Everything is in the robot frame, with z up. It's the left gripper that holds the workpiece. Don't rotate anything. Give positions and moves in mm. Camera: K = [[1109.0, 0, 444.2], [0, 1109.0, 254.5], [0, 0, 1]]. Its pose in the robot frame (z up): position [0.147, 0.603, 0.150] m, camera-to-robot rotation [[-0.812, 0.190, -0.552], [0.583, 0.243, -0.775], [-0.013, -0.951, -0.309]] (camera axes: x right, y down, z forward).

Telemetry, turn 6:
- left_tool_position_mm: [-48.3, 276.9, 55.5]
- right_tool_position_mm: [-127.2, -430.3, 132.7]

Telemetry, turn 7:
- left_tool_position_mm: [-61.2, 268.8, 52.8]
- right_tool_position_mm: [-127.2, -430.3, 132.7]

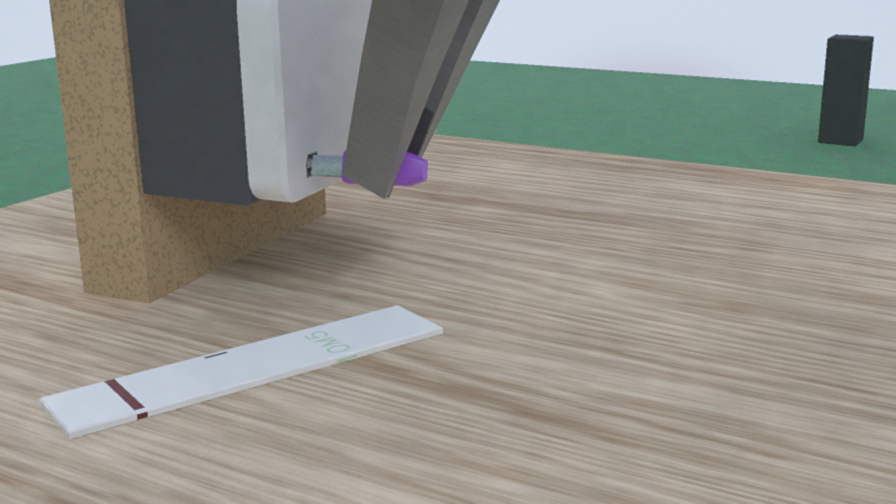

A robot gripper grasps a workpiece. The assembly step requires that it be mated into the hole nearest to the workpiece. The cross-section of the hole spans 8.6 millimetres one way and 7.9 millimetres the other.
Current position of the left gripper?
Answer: [-61.2, 268.8, 52.8]
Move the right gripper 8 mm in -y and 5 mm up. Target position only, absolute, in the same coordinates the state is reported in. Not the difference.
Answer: [-127.2, -438.3, 137.7]
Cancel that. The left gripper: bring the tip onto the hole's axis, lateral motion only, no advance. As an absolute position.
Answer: [-62.7, 267.9, 52.8]
